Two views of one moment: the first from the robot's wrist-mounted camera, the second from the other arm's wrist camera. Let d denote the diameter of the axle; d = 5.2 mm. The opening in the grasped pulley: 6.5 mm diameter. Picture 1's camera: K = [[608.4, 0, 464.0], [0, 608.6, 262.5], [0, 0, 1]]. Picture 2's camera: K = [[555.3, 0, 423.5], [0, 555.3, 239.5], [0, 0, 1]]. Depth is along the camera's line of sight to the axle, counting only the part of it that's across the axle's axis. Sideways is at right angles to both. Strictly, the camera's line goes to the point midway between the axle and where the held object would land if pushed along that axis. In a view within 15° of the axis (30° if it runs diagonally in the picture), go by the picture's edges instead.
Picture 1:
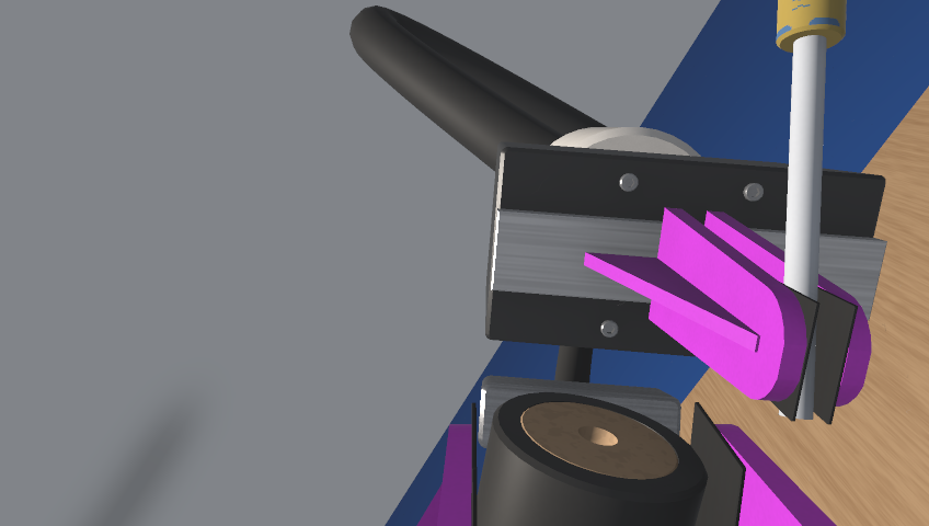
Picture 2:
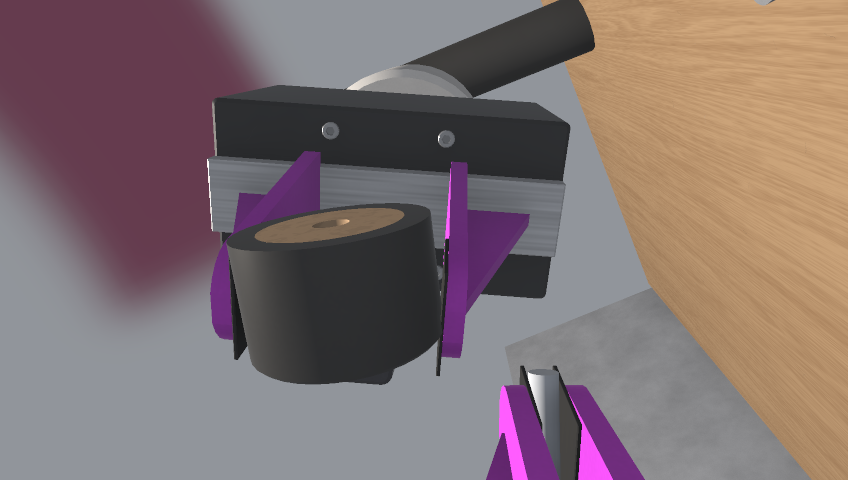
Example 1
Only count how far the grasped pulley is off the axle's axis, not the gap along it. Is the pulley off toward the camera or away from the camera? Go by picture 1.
toward the camera
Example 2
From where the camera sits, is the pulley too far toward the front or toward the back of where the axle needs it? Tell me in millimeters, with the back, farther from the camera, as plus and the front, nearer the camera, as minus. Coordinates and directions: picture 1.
-16.3 mm
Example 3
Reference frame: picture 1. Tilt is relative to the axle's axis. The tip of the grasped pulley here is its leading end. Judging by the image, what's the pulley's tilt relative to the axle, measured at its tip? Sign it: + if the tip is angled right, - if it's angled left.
11°
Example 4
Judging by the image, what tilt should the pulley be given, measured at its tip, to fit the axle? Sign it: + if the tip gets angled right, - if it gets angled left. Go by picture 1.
-11°
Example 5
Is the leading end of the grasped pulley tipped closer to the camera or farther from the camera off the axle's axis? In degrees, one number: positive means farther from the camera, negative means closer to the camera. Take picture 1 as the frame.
-12
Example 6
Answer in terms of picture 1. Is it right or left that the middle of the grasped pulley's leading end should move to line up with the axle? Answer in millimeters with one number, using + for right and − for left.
30.7
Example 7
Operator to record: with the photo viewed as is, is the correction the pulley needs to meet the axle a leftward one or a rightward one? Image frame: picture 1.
Rightward
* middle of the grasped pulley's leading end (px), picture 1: (597, 435)
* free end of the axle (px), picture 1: (795, 416)
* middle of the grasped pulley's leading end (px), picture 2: (349, 339)
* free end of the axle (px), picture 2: (543, 372)
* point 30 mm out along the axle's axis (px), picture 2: (540, 199)
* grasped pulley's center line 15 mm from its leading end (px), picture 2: (336, 261)
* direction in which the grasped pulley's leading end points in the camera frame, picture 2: [0.12, 0.97, 0.23]
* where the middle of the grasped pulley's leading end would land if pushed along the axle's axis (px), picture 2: (349, 367)
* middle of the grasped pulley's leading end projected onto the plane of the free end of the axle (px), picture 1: (599, 403)
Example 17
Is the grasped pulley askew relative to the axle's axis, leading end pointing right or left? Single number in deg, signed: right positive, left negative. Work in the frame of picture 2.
6
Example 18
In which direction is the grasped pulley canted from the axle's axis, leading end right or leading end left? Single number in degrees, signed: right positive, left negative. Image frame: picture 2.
6
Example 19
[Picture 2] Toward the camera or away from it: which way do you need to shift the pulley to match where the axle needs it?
Toward
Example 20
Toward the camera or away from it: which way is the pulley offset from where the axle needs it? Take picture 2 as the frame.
Away
